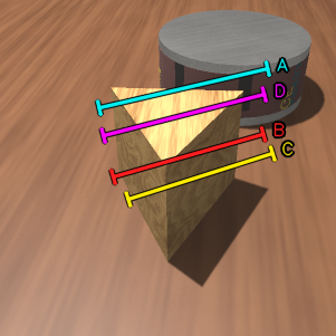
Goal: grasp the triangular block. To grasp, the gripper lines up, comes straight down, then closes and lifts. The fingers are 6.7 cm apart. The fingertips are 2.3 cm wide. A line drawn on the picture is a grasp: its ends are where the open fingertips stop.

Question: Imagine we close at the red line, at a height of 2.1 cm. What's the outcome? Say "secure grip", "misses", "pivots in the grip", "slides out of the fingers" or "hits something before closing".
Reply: secure grip
